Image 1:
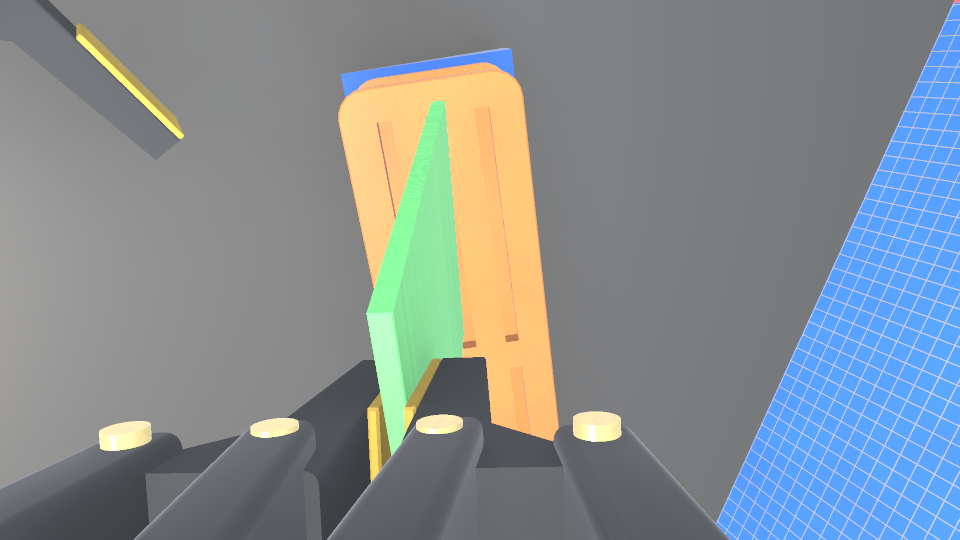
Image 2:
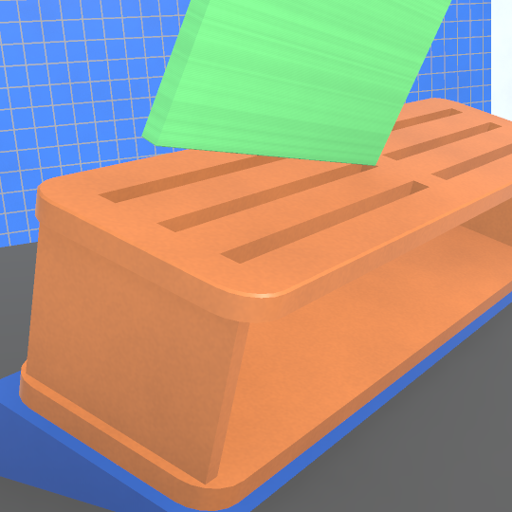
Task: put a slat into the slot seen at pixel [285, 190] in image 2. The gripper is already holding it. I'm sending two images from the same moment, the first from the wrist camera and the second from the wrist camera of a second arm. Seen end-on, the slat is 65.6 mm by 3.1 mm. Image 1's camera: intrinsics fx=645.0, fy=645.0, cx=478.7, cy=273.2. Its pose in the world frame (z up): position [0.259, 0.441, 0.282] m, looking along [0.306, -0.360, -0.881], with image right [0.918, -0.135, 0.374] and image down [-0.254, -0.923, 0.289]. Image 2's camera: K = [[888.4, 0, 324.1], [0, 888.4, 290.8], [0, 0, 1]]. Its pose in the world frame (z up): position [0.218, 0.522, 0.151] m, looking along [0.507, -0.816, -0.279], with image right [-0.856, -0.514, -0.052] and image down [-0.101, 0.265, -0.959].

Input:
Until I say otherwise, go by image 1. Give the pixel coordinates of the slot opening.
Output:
(452, 239)

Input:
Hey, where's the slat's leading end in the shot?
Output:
(449, 228)

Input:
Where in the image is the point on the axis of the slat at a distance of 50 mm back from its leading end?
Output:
(431, 351)

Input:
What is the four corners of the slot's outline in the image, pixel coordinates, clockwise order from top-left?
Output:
(425, 115), (440, 113), (476, 347), (463, 349)

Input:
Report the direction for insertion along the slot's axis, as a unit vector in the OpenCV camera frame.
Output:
[-0.07, -0.35, 0.93]

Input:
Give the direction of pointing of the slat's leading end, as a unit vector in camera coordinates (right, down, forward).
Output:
[0.03, -0.52, 0.85]

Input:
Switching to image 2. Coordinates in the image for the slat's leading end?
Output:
(278, 154)

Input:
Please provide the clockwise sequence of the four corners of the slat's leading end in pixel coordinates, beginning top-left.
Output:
(141, 137), (363, 159), (375, 166), (155, 146)

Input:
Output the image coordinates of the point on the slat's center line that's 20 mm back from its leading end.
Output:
(324, 45)

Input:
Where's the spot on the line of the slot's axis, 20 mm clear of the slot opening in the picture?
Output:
(308, 83)

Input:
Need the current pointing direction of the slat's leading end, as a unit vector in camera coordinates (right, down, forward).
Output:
[-0.40, 0.86, 0.32]

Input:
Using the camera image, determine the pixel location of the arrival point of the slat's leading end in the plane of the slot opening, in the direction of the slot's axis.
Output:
(270, 196)

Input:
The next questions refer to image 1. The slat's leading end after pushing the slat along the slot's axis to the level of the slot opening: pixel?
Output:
(448, 220)

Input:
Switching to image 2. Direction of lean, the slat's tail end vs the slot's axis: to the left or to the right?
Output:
Right

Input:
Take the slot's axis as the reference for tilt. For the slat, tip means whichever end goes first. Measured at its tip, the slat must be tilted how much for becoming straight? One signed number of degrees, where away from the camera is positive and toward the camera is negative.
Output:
+5°

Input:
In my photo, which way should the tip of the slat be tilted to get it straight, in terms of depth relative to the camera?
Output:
Away from the camera

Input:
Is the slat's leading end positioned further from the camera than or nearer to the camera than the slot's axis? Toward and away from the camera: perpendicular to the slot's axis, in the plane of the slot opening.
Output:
Nearer

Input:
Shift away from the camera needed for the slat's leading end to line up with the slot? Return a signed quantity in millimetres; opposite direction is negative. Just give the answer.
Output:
5

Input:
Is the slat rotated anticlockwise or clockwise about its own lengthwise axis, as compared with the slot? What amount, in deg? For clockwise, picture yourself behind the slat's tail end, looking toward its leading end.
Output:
Clockwise, 4°

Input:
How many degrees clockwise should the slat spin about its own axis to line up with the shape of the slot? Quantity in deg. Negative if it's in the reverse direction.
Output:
-4

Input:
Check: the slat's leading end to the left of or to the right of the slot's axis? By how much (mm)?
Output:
Left, 3 mm

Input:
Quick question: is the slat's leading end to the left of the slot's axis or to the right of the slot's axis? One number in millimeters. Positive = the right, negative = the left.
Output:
-3

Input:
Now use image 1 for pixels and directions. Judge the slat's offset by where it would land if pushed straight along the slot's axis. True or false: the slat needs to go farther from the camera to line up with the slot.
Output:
True

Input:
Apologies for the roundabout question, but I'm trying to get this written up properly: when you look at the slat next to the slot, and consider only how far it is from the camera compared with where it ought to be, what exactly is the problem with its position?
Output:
It's too close to the camera
